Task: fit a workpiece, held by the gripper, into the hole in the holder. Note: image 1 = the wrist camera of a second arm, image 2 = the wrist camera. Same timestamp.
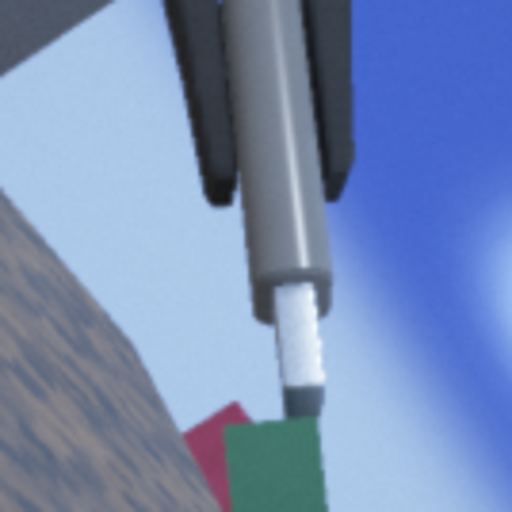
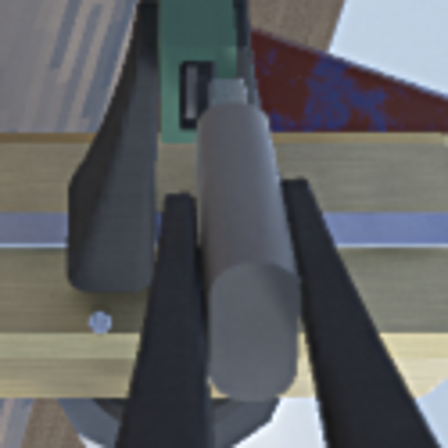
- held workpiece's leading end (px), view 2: [226, 116]
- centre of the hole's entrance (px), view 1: [270, 421]
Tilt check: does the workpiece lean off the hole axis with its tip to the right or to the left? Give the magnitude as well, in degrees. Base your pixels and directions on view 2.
left, 1°
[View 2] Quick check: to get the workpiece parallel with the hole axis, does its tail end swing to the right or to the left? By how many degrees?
left, 1°
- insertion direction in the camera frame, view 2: [0.00, -0.61, 0.79]
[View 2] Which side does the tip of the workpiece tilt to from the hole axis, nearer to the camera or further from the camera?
further
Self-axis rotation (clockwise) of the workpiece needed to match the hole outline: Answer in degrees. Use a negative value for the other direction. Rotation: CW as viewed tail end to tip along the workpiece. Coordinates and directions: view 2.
1
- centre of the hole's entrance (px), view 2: [197, 96]
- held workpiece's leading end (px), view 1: [304, 403]
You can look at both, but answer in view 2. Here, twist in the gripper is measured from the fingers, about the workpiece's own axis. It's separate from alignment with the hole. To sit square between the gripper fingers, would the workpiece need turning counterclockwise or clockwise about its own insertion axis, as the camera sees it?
Counterclockwise
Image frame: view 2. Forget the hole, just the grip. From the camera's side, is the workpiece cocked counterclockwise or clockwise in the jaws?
clockwise
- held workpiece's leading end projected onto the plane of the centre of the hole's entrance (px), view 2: [225, 108]
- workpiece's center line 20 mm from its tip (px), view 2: [236, 191]
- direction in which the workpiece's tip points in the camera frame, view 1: [0.08, 0.94, -0.32]
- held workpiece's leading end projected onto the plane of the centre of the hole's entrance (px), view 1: [305, 417]
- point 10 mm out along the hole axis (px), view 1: [260, 333]
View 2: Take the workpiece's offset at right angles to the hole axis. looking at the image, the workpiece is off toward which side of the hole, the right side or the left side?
the right side
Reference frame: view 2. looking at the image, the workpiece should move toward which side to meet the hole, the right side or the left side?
the left side
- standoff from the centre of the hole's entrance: 1.6 mm
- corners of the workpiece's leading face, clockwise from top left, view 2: [210, 77], [243, 77], [241, 155], [209, 155]
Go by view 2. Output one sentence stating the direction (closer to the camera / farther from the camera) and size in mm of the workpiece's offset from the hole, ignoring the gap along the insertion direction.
The workpiece is 2.5 mm farther from the camera.
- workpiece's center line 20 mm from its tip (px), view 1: [285, 236]
